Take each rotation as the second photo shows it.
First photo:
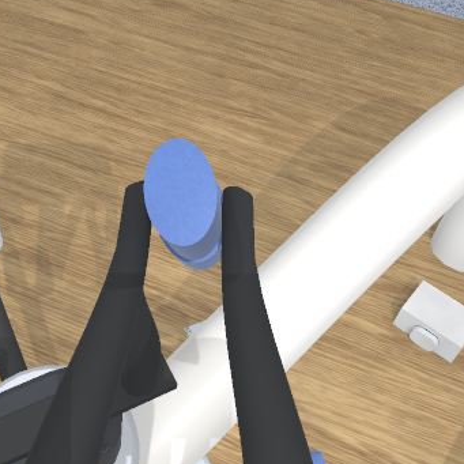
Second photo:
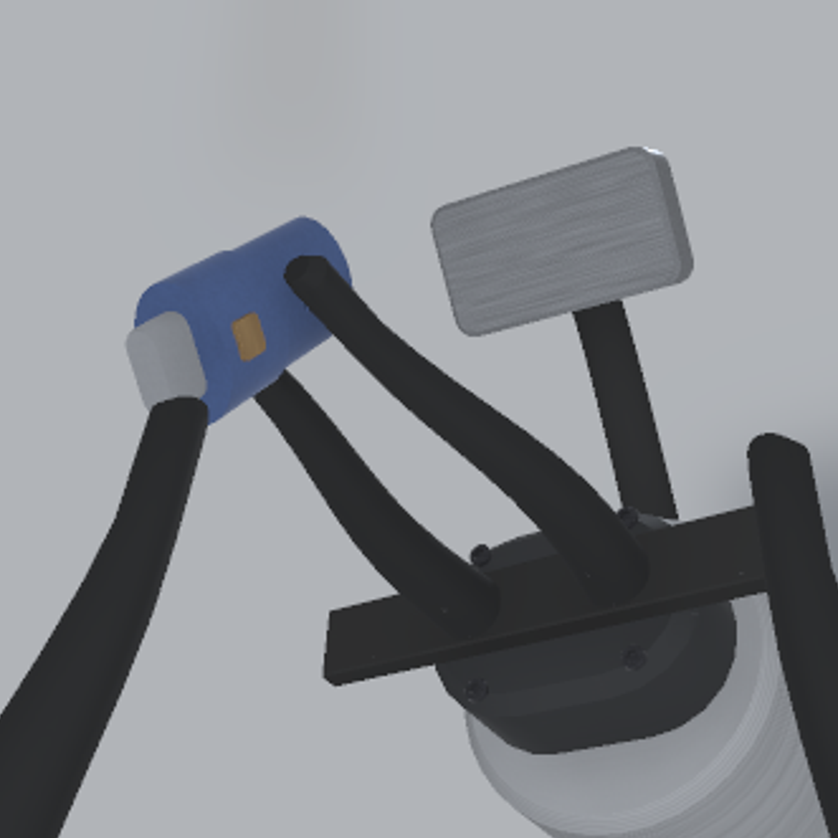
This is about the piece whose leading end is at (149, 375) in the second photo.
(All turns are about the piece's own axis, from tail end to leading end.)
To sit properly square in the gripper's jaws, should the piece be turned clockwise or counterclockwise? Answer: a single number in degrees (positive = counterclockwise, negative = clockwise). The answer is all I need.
10

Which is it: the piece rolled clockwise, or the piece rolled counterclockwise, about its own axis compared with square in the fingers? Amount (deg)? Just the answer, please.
10 degrees clockwise
